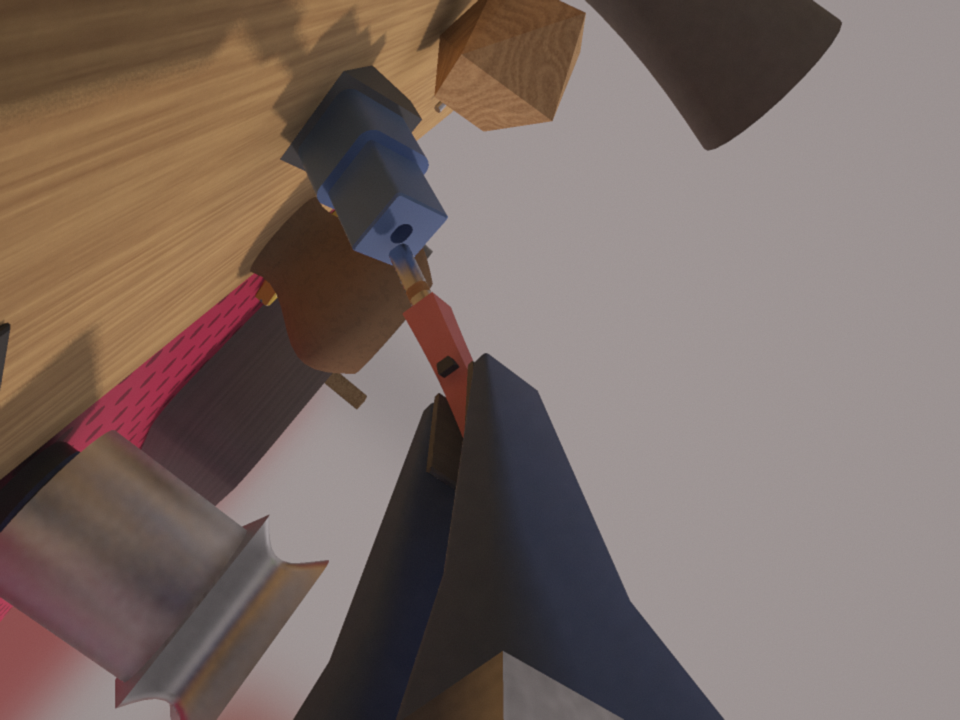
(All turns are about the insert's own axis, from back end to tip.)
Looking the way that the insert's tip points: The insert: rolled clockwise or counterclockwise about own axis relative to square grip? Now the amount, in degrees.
15 deg clockwise
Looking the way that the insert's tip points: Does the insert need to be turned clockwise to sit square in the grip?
no
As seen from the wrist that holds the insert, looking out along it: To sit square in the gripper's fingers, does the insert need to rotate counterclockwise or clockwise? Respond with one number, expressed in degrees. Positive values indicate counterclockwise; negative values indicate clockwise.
15
